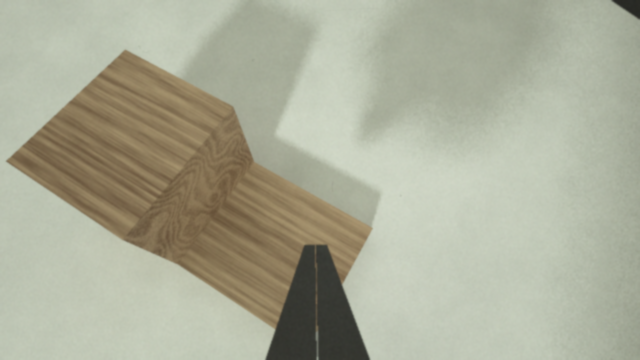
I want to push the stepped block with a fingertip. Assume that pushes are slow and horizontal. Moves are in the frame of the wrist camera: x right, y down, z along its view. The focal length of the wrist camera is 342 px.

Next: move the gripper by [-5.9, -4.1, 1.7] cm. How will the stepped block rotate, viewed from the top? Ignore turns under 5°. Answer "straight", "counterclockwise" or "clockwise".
counterclockwise

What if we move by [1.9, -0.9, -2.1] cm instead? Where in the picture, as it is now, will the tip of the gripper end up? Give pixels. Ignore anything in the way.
[381, 236]
